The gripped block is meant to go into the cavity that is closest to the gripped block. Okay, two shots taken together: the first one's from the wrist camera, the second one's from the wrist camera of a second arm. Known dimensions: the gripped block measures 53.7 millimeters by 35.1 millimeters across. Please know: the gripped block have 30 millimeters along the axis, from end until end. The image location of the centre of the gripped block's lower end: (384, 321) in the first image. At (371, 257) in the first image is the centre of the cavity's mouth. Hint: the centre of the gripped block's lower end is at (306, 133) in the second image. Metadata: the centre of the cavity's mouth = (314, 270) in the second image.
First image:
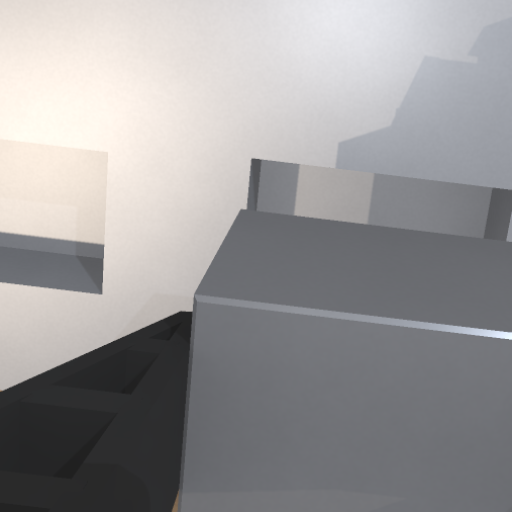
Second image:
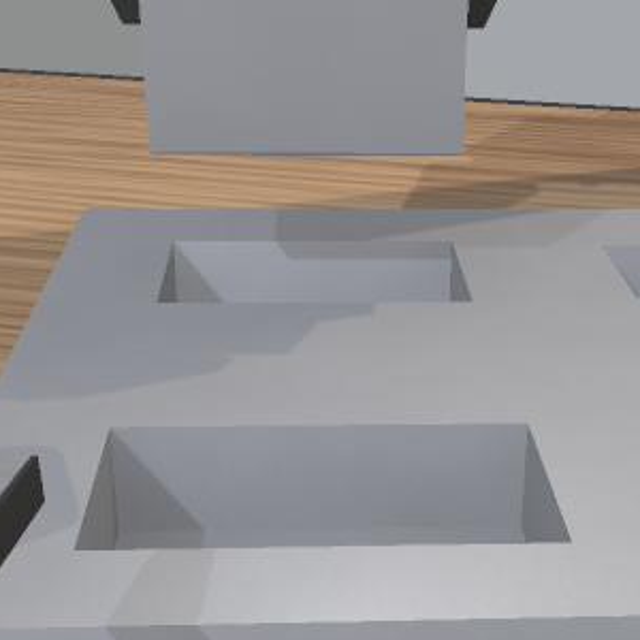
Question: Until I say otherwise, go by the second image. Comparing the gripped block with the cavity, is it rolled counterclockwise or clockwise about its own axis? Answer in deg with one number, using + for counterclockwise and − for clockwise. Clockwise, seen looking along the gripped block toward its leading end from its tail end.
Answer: 0
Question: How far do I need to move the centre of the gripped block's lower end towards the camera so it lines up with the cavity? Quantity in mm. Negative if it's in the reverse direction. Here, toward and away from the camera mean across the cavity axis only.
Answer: 0.0
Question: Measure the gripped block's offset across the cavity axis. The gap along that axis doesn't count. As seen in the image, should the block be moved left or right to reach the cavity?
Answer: Right
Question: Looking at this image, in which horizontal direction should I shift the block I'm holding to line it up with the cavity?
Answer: To the right.
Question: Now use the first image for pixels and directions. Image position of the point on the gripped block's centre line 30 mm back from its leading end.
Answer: (399, 450)
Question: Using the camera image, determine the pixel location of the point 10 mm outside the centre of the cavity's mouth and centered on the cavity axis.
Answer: (373, 278)
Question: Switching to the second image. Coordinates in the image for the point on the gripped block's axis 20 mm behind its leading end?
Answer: (304, 19)
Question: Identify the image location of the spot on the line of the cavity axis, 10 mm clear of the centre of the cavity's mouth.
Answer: (314, 218)
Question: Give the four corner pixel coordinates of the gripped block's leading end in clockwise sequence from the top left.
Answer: (169, 114), (440, 115), (458, 155), (152, 154)
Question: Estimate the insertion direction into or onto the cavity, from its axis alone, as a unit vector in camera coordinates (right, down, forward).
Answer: [-0.02, 0.89, 0.46]
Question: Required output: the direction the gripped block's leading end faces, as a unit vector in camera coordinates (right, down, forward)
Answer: [-0.02, 0.89, 0.46]
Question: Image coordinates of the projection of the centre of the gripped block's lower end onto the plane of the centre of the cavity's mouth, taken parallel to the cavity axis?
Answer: (307, 270)
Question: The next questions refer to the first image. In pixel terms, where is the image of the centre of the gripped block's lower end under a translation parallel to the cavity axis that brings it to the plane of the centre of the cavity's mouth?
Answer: (377, 258)
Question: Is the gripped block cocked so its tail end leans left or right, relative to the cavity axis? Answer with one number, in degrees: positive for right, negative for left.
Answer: 0
